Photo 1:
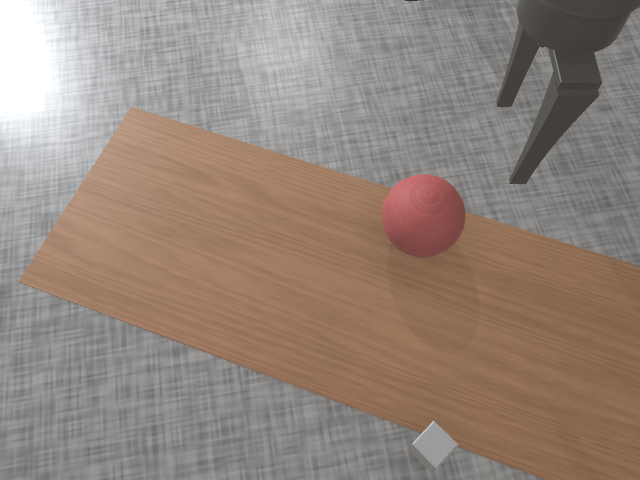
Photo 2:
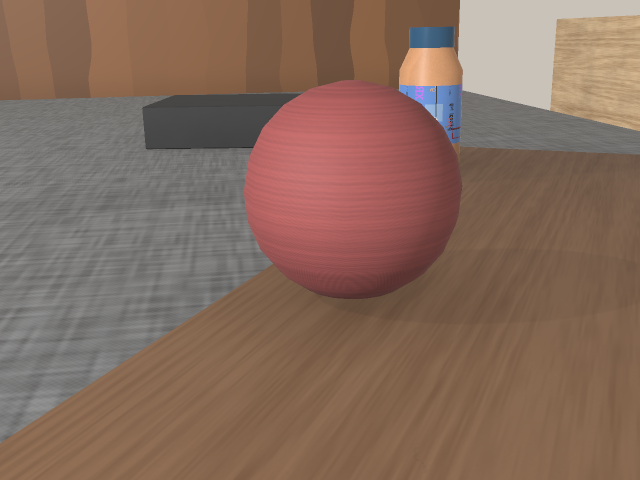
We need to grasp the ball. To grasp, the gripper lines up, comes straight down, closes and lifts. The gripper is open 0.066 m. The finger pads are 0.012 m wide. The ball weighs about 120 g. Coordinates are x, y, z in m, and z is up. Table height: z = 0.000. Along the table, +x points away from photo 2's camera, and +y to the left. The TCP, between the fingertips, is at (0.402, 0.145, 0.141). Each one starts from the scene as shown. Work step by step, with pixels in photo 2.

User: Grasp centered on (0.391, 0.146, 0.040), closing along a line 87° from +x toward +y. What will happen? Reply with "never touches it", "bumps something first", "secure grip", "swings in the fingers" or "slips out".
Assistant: Open fingertips: (260, 162) and (430, 160)
Their height above the table: 0.040 m
Way in: clear.
The fingers overlap it by 0.016 m from their tips.
They meet a corner or a slope.
That's too steep for friction to hold.
Answer: slips out

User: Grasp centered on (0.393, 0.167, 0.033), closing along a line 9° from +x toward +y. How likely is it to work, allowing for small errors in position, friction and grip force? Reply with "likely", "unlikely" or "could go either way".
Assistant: Open fingertips: (283, 163) and (304, 195)
Their height above the table: 0.033 m
Way in: a finger hits the ball at (316, 87).
Answer: unlikely
